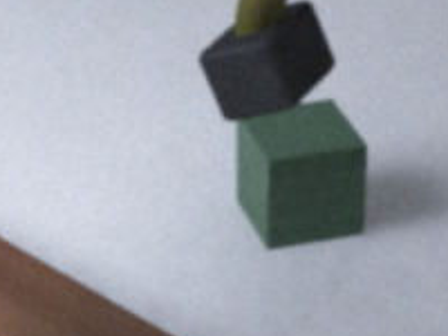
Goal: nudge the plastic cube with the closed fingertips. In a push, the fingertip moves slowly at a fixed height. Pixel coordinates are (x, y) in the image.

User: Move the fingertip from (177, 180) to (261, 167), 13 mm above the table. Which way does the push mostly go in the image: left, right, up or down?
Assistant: right

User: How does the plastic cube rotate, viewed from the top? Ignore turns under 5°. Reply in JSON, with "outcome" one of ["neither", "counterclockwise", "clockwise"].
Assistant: {"outcome": "clockwise"}
